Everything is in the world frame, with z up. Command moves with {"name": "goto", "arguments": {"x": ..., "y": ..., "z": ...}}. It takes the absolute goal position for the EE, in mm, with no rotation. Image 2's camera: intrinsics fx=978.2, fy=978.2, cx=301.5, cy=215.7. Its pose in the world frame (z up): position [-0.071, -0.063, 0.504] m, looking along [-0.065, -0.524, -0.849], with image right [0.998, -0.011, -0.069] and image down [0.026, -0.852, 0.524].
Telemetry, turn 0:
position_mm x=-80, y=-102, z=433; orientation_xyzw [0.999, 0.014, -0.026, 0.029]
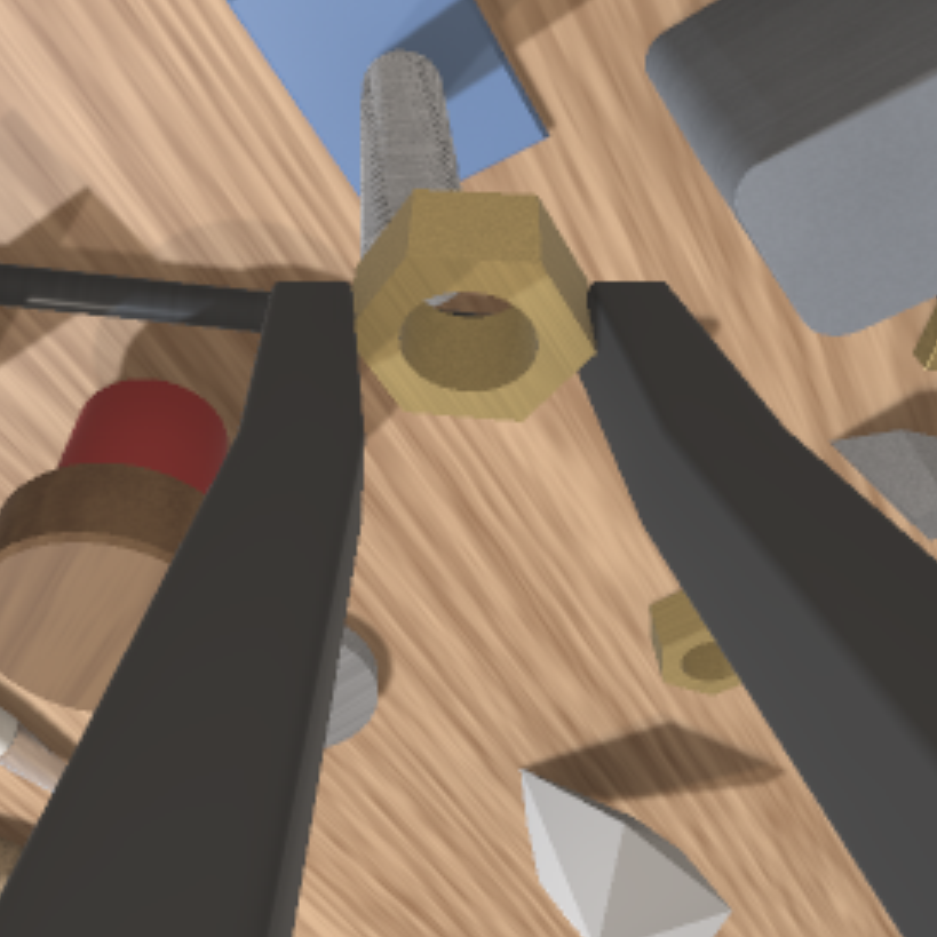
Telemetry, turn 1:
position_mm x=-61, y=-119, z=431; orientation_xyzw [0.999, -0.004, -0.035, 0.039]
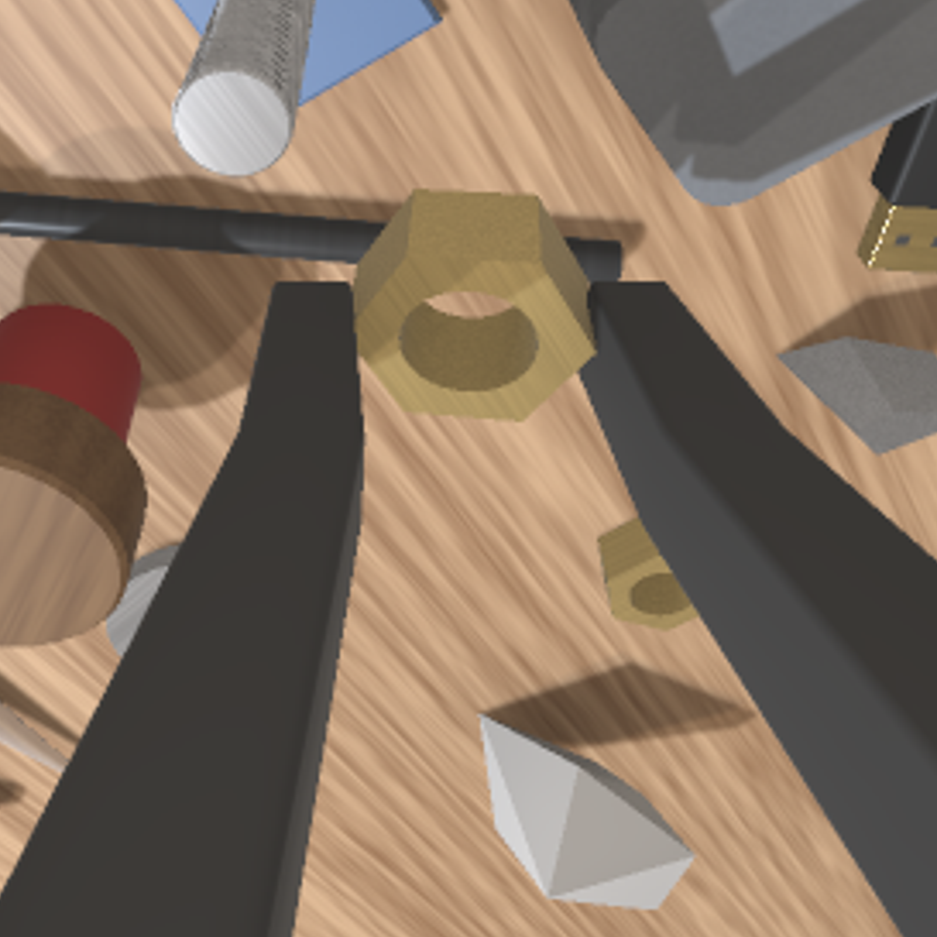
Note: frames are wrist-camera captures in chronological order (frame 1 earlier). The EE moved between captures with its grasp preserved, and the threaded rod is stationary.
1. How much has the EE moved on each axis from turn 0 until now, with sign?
x=19, y=-17, z=-2
